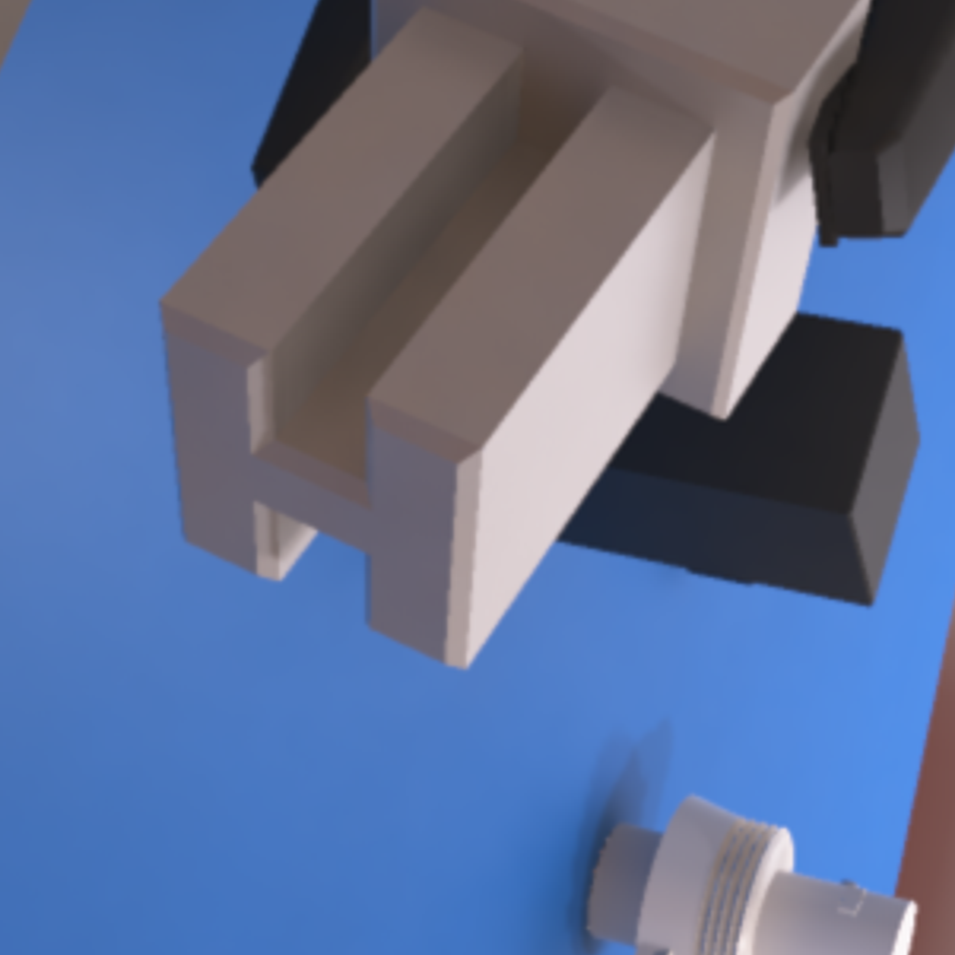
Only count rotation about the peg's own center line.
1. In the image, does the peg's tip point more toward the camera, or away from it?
Toward

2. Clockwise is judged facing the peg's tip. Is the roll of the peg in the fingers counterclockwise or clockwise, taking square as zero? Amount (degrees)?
Clockwise, 19 degrees

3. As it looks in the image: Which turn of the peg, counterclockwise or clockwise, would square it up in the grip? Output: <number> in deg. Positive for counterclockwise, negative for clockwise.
+19

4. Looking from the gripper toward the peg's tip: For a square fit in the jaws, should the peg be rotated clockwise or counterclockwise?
Clockwise
